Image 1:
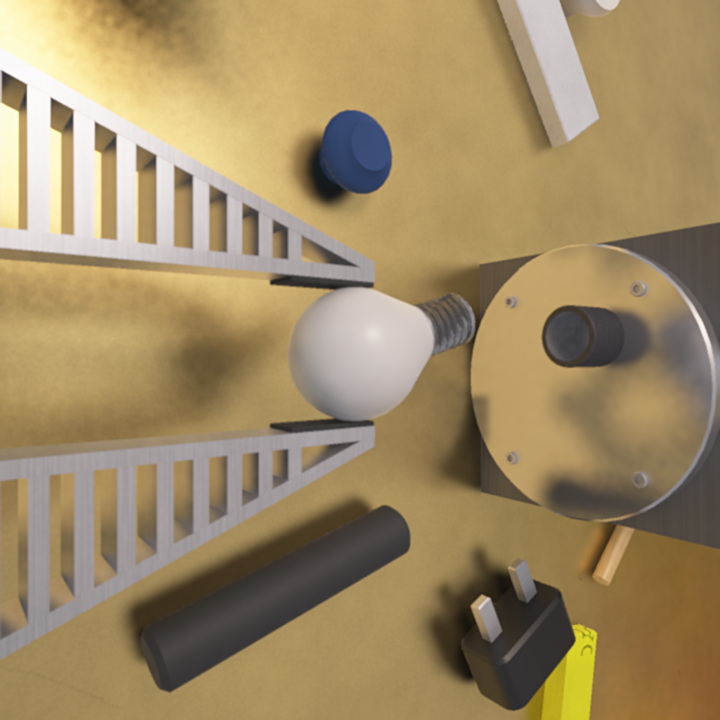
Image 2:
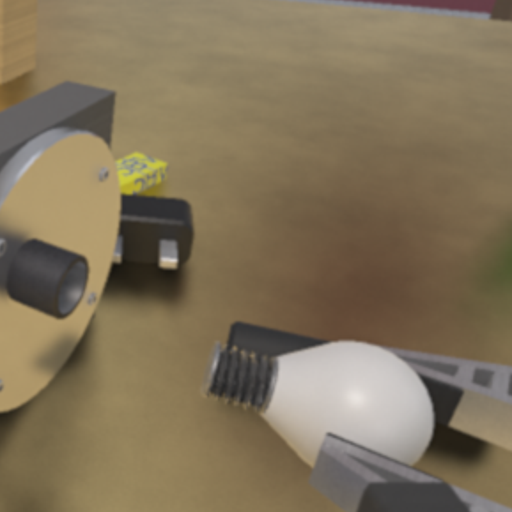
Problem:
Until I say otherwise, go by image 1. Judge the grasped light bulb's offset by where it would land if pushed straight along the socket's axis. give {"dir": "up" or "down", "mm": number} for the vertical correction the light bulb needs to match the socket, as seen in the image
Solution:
{"dir": "down", "mm": 4}
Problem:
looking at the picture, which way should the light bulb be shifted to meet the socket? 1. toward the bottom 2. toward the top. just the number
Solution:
1
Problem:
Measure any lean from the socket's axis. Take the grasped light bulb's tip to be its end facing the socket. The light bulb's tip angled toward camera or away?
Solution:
toward
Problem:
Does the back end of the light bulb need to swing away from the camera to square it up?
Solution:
No
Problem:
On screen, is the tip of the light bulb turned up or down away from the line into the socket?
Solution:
up
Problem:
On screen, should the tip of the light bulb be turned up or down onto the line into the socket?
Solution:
down
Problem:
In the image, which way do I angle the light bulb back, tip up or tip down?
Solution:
Tip down
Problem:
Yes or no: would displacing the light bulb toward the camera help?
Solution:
Yes
